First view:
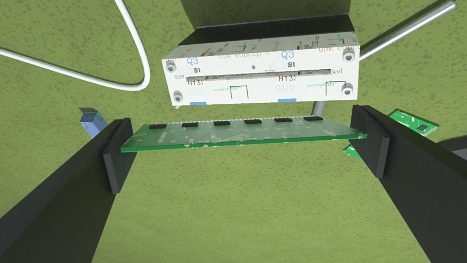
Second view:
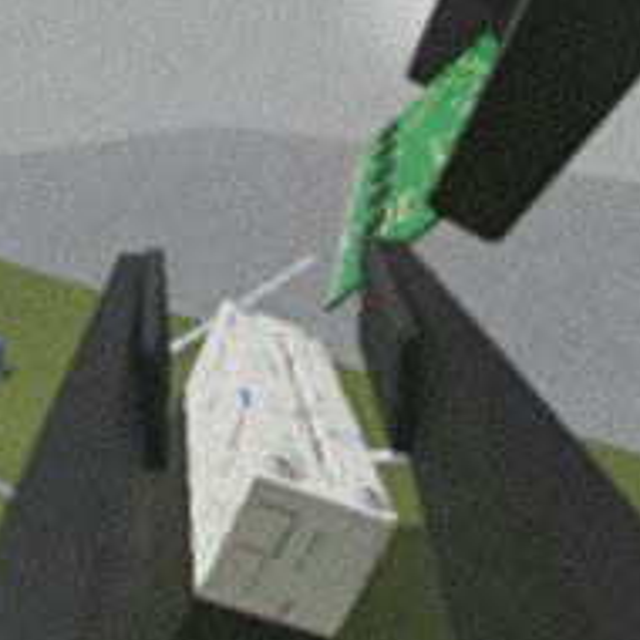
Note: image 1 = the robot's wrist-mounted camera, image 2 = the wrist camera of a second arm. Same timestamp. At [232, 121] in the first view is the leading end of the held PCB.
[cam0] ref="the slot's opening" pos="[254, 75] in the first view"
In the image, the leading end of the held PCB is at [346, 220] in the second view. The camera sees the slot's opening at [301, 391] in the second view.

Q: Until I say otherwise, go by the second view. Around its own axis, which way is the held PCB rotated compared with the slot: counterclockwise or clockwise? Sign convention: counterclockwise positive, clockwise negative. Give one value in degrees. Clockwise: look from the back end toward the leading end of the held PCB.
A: -4.8
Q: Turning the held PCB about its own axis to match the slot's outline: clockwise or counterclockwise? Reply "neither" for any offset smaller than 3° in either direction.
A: Counterclockwise
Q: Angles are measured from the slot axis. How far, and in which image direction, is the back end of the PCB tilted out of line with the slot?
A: 22.7° to the right
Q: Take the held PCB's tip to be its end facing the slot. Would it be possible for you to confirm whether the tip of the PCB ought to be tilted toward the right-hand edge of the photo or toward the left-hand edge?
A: It ought to be tilted toward the right-hand edge.
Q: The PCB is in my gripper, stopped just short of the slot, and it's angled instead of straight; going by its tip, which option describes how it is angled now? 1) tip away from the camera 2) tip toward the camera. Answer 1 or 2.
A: 1
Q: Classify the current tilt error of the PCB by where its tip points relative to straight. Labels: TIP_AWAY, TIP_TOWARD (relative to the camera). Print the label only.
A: TIP_AWAY
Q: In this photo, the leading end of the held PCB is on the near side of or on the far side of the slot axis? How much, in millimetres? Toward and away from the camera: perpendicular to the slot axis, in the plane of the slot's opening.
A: 3 mm to the far side
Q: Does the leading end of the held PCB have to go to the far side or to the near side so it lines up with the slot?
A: Near side
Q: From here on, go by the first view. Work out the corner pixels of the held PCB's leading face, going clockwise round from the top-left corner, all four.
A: [148, 123], [313, 115], [313, 118], [148, 126]
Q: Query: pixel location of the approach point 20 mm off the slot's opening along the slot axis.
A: [248, 89]
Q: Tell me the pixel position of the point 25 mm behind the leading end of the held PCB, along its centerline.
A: [239, 129]
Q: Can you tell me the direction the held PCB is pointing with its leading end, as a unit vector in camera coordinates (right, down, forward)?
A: [-0.11, -0.18, 0.98]
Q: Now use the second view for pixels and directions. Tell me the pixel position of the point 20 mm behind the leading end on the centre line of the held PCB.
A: [405, 167]
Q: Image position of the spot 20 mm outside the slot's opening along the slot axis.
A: [335, 320]
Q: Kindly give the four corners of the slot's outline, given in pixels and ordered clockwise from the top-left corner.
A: [279, 334], [287, 338], [332, 469], [321, 465]
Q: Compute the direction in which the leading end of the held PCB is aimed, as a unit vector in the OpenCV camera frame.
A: [-0.65, 0.57, 0.50]
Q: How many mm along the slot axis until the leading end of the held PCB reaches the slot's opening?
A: 43 mm
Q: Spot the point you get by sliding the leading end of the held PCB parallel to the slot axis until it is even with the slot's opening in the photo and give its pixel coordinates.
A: [274, 375]
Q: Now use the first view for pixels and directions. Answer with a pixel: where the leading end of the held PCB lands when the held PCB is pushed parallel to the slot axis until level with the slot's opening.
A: [247, 86]
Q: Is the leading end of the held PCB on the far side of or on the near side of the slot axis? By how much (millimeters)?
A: 8 mm to the far side
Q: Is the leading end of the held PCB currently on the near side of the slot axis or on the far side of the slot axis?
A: Far side
